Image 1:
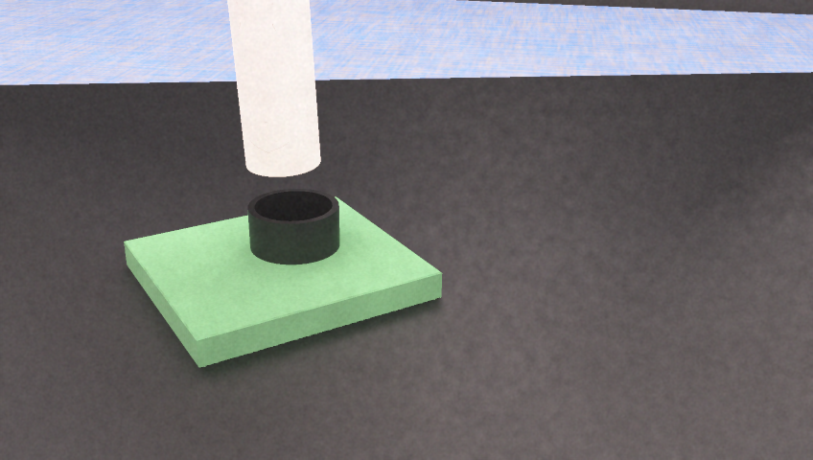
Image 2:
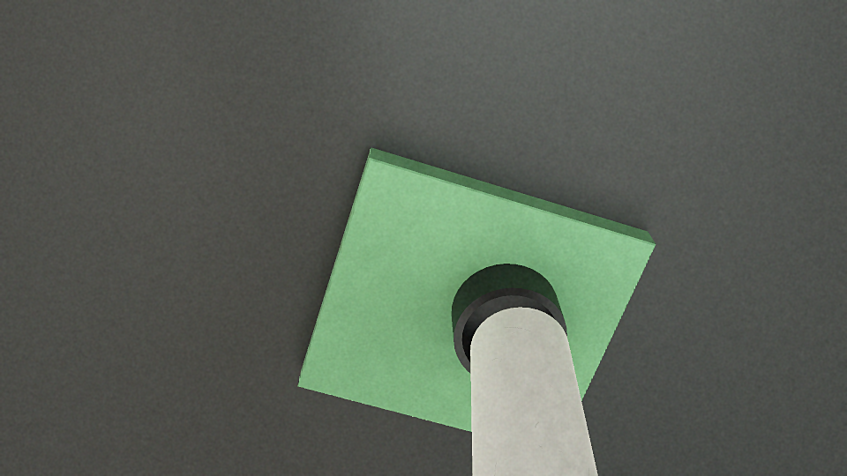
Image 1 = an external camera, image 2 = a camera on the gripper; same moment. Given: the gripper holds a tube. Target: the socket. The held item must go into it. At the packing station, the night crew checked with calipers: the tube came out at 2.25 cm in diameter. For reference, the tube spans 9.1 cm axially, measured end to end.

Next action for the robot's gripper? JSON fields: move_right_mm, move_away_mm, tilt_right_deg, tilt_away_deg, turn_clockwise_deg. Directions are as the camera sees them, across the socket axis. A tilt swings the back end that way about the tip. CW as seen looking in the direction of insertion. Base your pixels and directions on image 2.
{"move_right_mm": -1.5, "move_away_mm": 4.1, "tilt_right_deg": 3, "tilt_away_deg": 1, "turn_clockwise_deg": 0}
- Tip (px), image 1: (283, 162)
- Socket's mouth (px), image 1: (293, 205)
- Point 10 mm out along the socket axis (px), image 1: (292, 174)
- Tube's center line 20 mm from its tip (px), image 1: (277, 99)
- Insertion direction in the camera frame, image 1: [-0.01, 0.91, 0.41]
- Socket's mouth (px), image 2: (510, 338)
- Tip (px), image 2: (519, 350)
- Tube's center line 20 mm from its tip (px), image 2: (525, 400)
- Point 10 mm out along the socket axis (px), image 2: (514, 360)
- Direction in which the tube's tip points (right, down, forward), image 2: [0.04, -0.40, 0.91]
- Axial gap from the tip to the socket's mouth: 12.8 mm
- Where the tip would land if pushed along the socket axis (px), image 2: (513, 322)
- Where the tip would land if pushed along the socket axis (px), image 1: (285, 201)

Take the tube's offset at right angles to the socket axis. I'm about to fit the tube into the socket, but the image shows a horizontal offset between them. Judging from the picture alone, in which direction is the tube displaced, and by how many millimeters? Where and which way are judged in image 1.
Left, 2.4 mm.

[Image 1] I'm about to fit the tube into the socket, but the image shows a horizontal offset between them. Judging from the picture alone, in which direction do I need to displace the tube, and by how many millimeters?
Right, 2.4 mm.

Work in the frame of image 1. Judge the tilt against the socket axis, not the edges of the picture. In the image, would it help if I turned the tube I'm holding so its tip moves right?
No

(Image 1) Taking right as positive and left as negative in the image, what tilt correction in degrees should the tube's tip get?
-2°
